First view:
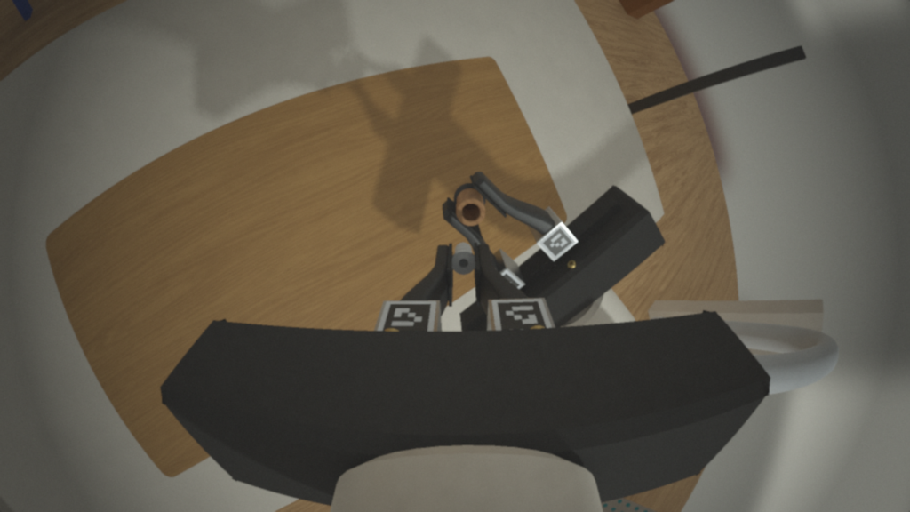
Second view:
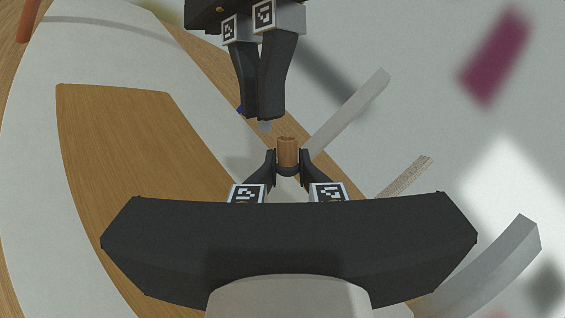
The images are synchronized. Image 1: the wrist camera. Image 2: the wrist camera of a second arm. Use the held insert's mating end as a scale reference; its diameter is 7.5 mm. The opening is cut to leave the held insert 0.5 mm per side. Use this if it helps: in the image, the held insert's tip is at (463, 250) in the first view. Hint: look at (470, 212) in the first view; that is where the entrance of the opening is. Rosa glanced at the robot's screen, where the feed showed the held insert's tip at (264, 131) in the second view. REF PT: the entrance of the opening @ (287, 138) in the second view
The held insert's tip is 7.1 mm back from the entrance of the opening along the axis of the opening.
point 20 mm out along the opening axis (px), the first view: (472, 229)
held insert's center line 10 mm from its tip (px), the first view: (463, 257)
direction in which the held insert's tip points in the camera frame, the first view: [0.02, -0.33, 0.94]
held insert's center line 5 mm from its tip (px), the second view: (264, 122)
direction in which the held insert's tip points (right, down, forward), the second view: [-0.07, 0.96, 0.29]
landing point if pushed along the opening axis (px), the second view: (264, 142)
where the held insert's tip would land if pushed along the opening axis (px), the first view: (463, 243)

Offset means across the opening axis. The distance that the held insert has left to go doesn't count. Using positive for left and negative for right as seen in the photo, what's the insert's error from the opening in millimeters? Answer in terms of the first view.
+4.3 mm

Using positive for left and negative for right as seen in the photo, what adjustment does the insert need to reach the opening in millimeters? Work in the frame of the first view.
-4.3 mm

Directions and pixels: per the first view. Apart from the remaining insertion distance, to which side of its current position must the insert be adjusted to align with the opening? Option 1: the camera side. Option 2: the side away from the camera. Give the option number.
1

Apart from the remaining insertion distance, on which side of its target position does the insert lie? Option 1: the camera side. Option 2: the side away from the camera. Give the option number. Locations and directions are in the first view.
2

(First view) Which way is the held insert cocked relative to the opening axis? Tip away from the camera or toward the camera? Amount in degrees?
away, 8°

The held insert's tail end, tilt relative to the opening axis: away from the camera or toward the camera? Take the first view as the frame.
toward

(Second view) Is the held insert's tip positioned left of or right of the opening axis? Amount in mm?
left, 13.9 mm
